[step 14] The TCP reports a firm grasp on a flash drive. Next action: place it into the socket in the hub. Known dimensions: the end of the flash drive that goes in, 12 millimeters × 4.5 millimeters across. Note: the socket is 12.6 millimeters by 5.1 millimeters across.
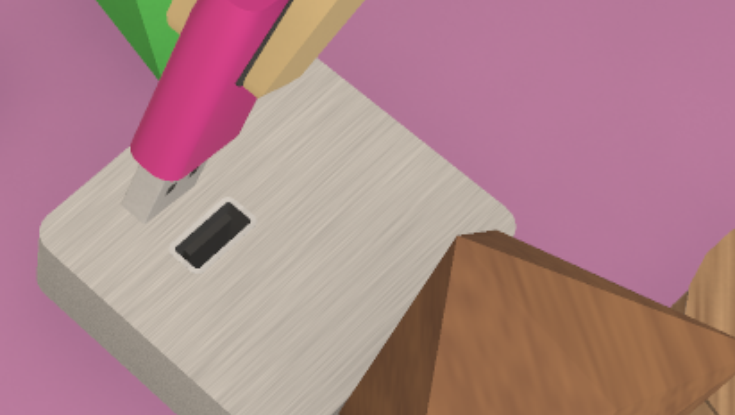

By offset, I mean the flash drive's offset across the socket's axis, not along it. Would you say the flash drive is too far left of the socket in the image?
Yes
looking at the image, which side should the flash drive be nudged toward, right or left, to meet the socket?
right
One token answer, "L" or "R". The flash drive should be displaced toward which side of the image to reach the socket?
R
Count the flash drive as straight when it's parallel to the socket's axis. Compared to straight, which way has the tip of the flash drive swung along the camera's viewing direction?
Toward the camera
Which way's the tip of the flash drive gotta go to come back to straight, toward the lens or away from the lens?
Away
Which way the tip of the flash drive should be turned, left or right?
It should be turned to the right.
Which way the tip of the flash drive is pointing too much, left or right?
It points too much to the left.
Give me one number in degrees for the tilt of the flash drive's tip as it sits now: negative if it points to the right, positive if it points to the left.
+11°
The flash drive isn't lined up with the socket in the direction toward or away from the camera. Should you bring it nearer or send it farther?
Farther
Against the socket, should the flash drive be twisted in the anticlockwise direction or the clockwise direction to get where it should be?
clockwise
